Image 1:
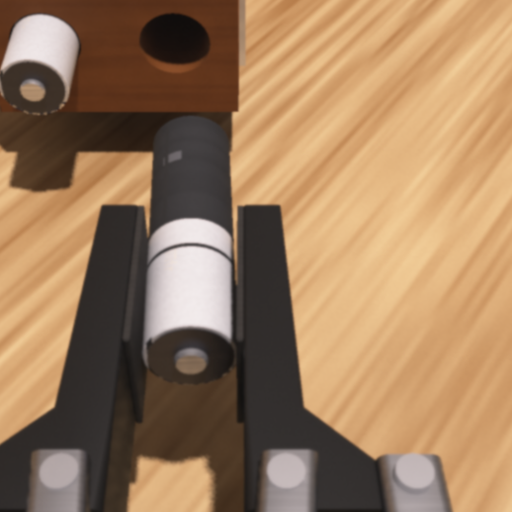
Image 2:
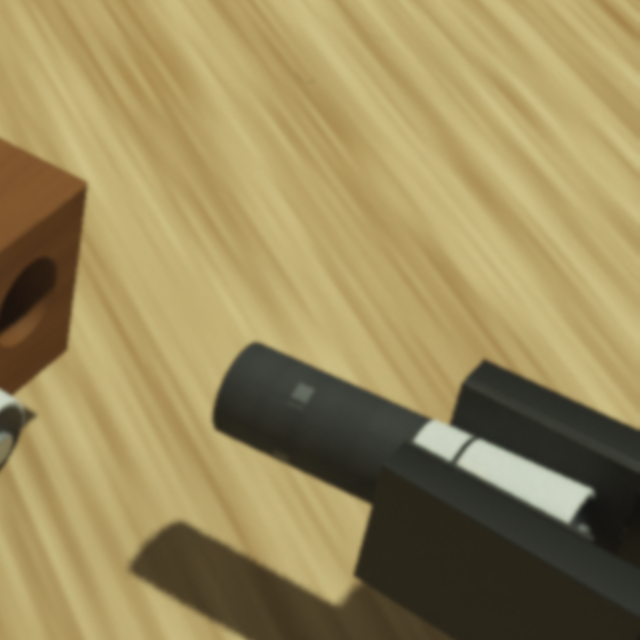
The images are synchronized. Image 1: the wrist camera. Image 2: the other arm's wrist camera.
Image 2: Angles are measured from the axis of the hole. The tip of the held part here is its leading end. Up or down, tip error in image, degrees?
Down 4°
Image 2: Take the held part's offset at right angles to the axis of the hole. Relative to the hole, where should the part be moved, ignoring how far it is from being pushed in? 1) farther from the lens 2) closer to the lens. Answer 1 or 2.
2
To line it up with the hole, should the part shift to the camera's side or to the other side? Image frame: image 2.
the camera's side
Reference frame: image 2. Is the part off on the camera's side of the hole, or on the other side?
the other side
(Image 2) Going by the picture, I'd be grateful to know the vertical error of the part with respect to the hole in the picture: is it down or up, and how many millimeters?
Up, 4.0 mm
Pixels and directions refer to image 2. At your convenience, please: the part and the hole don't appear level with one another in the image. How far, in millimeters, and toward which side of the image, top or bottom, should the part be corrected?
Toward the bottom, 4.0 mm
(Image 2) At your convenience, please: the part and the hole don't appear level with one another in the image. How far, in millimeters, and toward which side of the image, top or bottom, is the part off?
Toward the top, 4.0 mm
